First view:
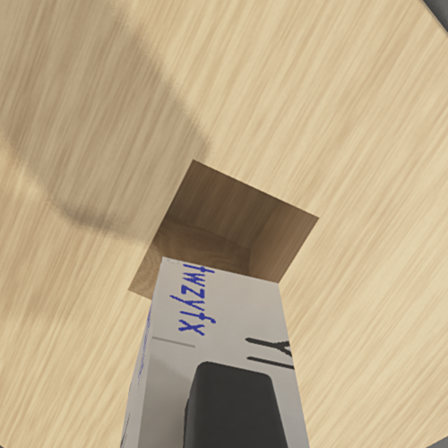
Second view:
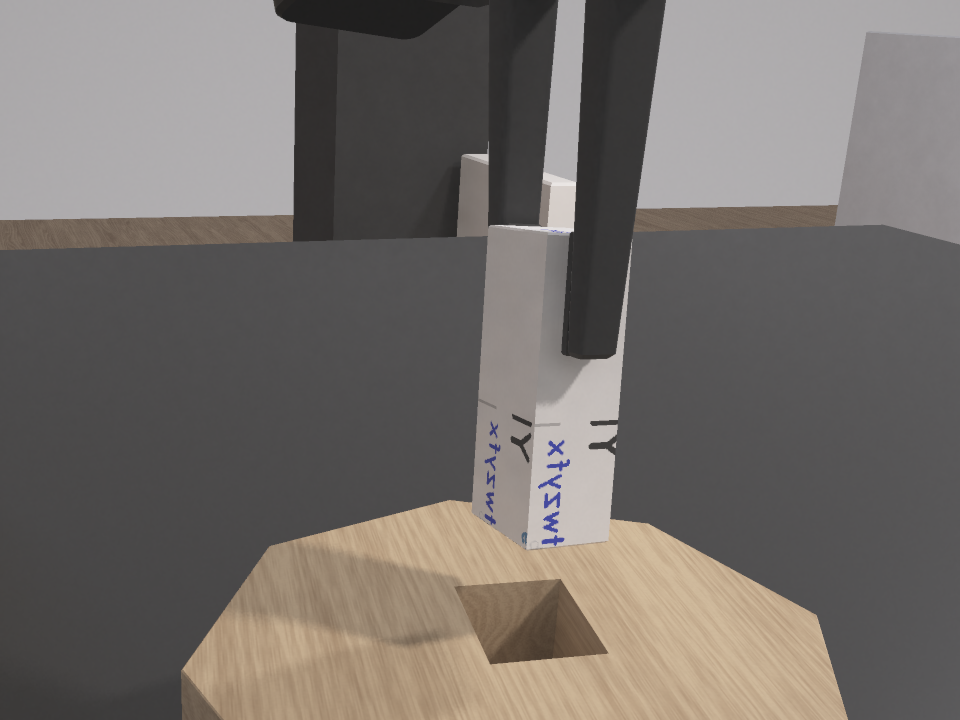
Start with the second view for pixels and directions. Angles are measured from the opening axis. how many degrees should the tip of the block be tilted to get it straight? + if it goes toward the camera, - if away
-8°
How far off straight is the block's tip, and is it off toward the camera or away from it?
8°, toward the camera
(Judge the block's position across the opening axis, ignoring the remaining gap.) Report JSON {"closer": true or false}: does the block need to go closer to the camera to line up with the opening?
{"closer": false}
